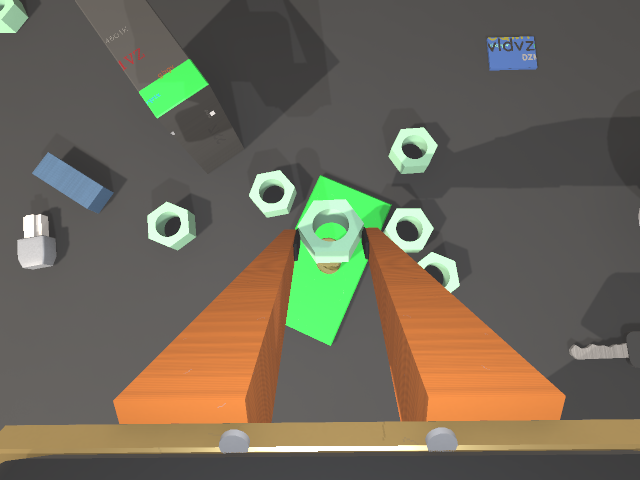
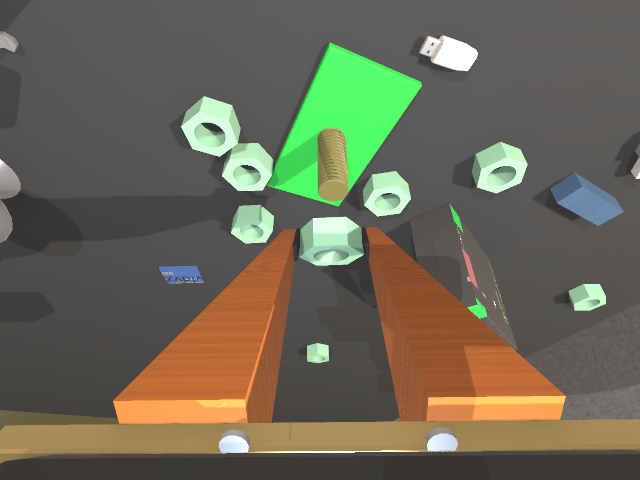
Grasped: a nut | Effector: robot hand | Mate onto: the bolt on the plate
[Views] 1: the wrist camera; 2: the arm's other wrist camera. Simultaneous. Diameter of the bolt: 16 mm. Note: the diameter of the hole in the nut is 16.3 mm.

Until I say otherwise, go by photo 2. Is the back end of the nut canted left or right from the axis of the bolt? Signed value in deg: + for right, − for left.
0
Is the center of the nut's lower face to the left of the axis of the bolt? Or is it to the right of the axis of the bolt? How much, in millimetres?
1.9 mm left
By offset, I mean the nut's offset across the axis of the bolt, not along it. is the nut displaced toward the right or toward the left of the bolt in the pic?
toward the left
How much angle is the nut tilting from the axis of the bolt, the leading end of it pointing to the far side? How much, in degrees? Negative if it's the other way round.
-14
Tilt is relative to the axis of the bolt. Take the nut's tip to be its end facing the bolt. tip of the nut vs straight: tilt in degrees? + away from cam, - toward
-14°
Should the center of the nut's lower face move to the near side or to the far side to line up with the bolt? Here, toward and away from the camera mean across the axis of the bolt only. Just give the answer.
near side
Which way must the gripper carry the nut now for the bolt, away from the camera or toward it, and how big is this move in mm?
Toward the camera, 3.5 mm.
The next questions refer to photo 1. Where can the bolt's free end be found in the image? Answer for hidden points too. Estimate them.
(327, 251)
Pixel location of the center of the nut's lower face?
(331, 237)
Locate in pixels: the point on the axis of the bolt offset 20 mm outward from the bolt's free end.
(327, 245)
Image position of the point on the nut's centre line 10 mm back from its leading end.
(330, 228)
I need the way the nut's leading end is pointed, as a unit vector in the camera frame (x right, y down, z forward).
[0.04, 0.42, 0.91]
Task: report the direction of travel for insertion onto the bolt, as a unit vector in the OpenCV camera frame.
[0.03, 0.18, 0.98]
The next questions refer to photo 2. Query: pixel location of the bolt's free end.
(333, 191)
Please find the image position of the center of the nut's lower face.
(330, 228)
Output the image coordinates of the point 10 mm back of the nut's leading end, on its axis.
(331, 248)
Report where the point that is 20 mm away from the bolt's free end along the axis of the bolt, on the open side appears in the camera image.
(334, 222)
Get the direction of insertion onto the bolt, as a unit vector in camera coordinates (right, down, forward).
[-0.01, -0.80, 0.61]
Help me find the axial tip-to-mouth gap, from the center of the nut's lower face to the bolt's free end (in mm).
21.0
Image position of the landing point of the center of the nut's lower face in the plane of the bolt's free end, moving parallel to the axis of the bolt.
(329, 196)
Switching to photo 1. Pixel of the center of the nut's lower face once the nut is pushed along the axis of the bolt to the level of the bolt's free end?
(331, 245)
